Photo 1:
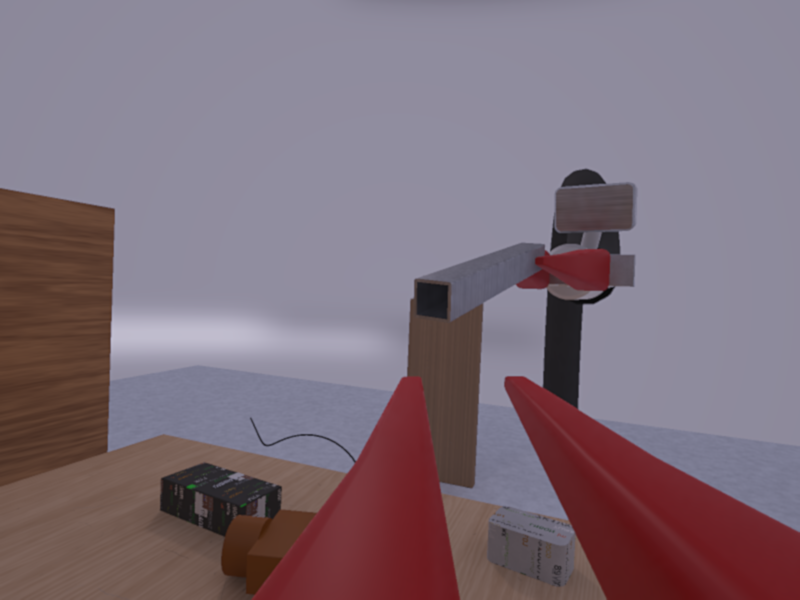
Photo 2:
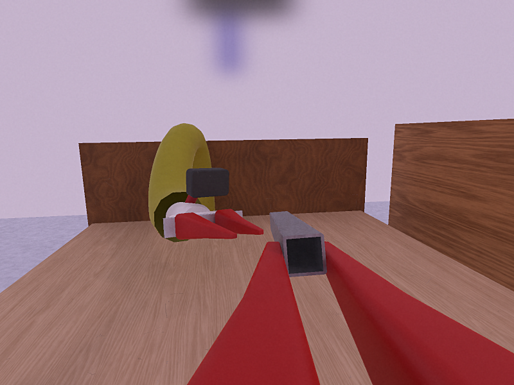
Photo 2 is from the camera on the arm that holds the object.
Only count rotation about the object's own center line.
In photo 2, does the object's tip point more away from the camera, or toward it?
Away

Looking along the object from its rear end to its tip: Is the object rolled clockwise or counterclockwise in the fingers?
Counterclockwise
